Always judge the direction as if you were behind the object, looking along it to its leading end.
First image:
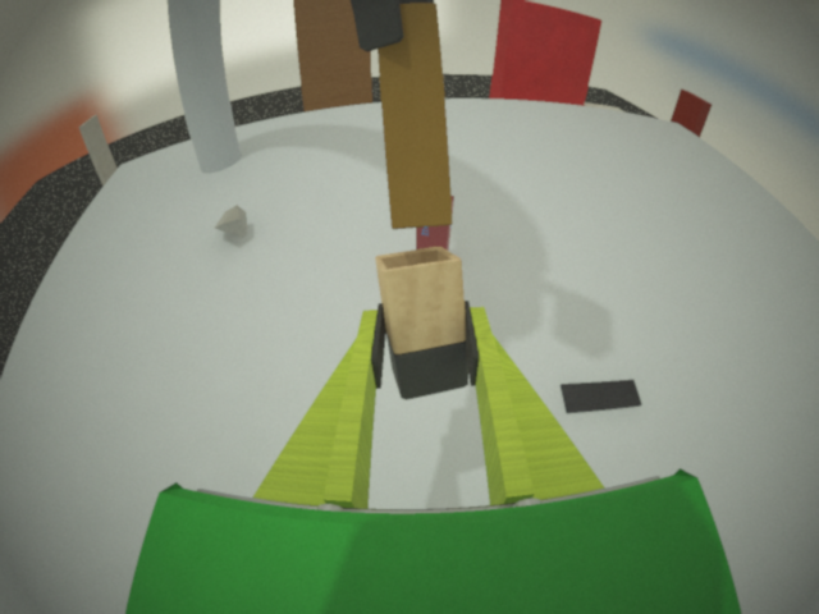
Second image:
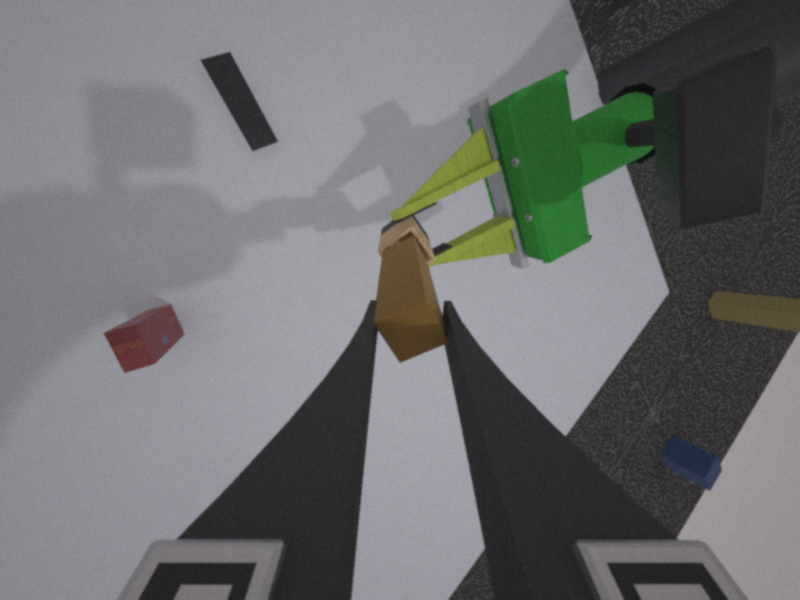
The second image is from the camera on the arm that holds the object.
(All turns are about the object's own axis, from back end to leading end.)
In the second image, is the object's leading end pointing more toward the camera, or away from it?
away

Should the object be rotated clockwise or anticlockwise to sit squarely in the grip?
clockwise
